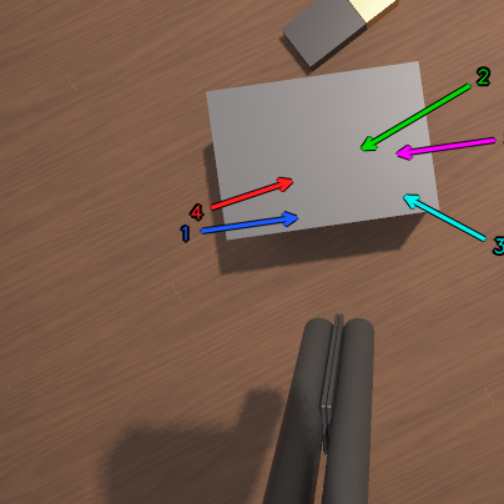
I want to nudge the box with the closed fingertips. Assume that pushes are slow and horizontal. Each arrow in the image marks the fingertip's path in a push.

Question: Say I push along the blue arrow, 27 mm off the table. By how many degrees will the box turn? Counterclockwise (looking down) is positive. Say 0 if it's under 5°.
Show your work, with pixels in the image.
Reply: The push goes from (202, 230) to (295, 217).
In the image, it goes mostly right.
The center of mass is at (330, 158).
The push's line passes below the center of mass.
Pushing right, below the center of mass, turns it counterclockwise.
Answer: 17
